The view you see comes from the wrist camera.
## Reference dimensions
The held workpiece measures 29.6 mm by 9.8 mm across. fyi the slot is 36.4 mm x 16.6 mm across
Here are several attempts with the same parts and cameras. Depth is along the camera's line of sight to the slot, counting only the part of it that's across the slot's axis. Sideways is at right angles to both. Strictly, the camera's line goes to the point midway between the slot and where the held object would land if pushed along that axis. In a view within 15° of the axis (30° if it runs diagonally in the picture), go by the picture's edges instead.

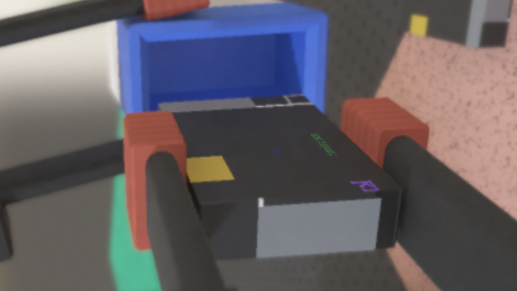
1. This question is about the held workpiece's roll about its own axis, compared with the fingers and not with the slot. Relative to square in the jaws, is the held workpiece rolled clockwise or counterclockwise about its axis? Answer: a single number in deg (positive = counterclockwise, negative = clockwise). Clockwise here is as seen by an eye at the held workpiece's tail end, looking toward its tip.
0
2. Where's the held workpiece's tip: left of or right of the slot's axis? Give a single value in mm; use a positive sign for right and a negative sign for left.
-4.0
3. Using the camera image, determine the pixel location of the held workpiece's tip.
(230, 121)
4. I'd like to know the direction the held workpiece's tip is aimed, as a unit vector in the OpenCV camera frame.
[-0.07, -0.38, 0.92]

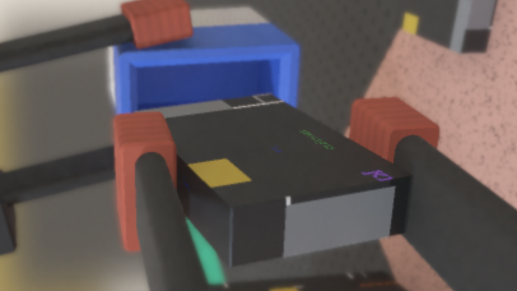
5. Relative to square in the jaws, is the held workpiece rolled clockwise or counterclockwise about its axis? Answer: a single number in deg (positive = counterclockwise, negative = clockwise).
0
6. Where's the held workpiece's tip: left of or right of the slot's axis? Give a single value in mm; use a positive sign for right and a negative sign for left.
-4.5
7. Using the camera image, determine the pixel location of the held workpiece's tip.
(203, 124)
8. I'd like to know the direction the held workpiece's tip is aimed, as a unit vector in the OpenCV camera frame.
[-0.27, -0.35, 0.90]

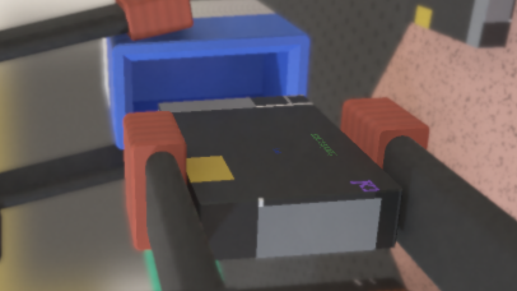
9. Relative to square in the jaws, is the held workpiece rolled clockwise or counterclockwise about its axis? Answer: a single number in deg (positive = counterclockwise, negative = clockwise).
0
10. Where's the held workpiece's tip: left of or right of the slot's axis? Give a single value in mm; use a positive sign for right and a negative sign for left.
0.0
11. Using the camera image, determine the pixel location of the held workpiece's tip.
(230, 121)
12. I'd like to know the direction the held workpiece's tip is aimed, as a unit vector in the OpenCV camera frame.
[-0.07, -0.38, 0.92]

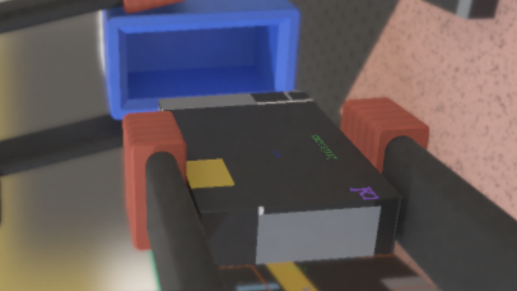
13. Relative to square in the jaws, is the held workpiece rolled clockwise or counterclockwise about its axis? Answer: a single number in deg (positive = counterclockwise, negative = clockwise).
0
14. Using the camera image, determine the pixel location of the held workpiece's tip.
(230, 116)
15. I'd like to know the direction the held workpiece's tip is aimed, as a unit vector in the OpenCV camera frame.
[-0.07, -0.43, 0.90]

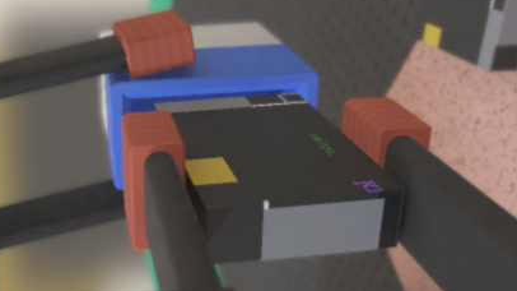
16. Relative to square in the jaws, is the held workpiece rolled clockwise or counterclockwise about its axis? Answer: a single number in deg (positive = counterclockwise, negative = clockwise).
0
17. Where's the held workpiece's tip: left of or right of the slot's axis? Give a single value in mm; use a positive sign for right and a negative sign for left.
3.1
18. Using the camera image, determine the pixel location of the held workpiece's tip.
(225, 120)
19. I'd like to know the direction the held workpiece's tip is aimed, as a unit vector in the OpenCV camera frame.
[-0.11, -0.39, 0.91]

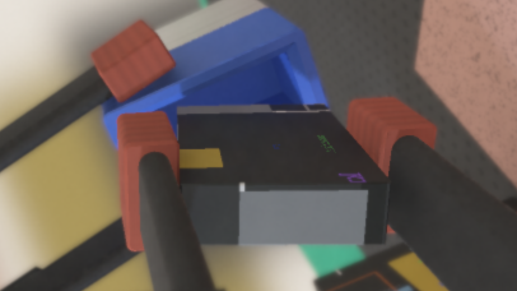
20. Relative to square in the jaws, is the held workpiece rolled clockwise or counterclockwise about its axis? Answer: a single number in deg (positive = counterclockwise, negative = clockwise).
0
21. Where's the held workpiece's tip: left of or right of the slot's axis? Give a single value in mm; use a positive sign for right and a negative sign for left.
4.6
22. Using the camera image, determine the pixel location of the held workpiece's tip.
(249, 127)
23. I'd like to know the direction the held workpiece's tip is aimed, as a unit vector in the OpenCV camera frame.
[0.08, -0.32, 0.95]

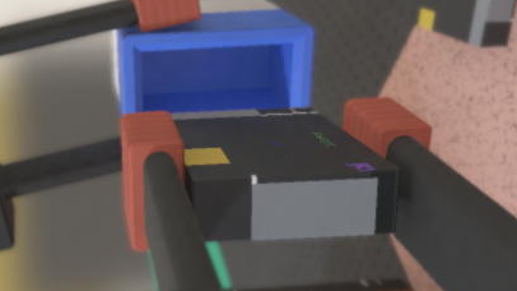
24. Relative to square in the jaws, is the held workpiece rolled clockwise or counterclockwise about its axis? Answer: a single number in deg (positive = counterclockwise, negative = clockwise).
0
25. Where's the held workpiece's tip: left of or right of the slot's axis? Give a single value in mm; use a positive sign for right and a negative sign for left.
-1.1
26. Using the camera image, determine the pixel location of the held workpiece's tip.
(236, 133)
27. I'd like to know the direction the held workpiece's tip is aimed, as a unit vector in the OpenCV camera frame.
[-0.01, -0.26, 0.96]

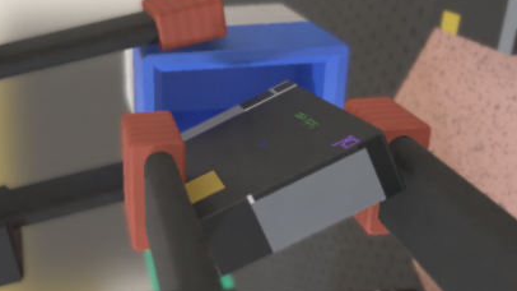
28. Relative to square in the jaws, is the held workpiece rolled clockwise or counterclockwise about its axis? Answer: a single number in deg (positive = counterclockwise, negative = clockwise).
24
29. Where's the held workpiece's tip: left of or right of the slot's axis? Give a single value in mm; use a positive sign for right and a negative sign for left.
-5.5
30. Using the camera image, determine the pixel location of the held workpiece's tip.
(231, 133)
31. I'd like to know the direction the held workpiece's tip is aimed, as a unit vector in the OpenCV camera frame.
[-0.05, -0.26, 0.96]
